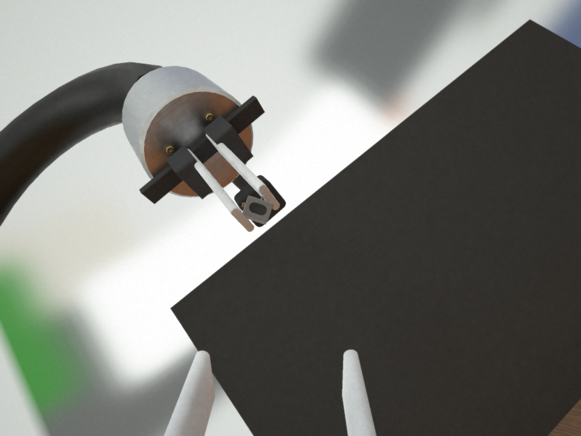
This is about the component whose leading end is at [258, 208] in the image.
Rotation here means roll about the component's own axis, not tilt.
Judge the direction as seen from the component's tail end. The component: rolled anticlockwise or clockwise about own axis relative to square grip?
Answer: clockwise
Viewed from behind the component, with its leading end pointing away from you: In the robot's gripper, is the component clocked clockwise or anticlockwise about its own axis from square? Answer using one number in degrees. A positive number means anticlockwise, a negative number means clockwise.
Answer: -30
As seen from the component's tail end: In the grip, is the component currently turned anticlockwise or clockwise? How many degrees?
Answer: 30° clockwise
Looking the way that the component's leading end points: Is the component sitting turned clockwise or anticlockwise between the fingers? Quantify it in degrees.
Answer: 30° clockwise
